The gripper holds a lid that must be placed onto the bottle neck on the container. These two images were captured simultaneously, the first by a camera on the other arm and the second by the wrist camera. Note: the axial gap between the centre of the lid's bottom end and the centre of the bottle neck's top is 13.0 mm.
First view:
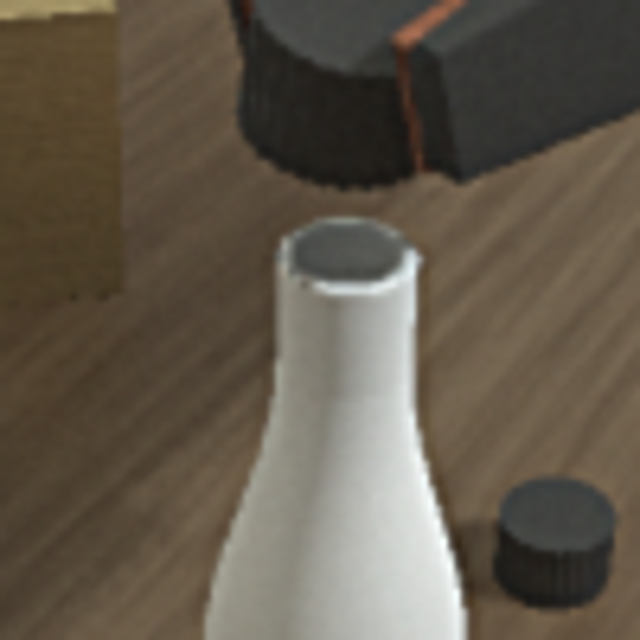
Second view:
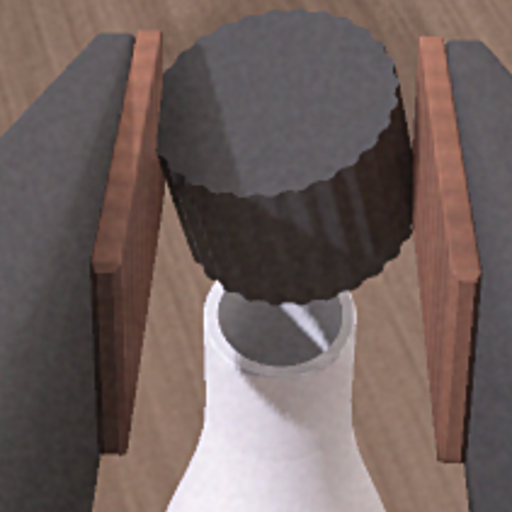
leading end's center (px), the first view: (338, 123)
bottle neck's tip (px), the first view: (348, 253)
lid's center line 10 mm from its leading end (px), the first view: (357, 31)
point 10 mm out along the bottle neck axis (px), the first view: (351, 158)
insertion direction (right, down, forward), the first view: [-0.02, 0.87, 0.50]
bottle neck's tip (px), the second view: (280, 312)
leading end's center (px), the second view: (301, 206)
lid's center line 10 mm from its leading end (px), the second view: (277, 117)
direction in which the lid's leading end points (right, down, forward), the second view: [0.18, 0.75, 0.63]
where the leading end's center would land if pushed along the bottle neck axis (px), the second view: (298, 310)
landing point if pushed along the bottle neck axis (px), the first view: (335, 247)

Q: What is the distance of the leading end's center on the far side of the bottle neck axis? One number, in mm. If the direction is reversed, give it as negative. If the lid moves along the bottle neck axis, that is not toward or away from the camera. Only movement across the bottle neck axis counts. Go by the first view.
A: 1

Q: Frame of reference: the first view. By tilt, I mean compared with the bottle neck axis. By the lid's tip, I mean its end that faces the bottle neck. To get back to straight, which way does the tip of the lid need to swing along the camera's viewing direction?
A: Toward the camera

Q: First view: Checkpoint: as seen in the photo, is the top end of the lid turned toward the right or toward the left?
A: right

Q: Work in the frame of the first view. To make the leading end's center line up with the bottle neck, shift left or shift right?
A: right

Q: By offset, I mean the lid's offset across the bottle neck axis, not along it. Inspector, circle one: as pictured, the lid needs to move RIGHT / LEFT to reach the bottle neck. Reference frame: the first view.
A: Right
